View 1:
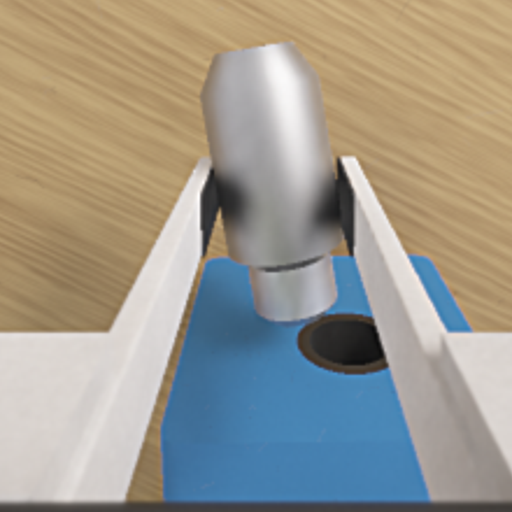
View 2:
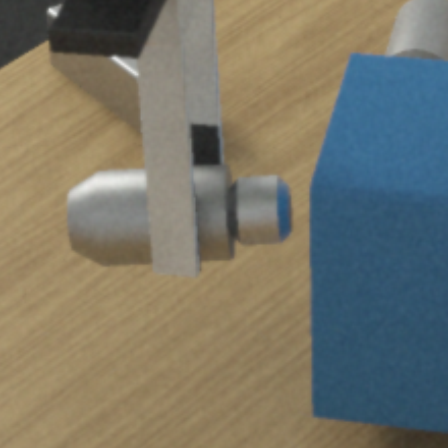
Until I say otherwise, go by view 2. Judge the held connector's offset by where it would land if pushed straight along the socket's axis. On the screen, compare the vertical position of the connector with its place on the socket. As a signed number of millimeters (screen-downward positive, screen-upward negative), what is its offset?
+2.7 mm

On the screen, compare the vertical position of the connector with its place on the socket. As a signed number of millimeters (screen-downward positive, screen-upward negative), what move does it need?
-2.7 mm

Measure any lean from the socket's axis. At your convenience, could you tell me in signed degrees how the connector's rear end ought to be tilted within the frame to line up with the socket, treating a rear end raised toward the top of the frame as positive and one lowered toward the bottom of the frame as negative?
+9°

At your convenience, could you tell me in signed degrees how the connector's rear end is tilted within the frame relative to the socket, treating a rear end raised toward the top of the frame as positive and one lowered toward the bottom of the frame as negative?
-9°

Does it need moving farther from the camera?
Yes.

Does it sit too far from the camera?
No.

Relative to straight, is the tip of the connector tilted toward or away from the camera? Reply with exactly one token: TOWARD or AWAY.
AWAY

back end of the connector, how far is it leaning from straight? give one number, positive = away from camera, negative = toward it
-5°
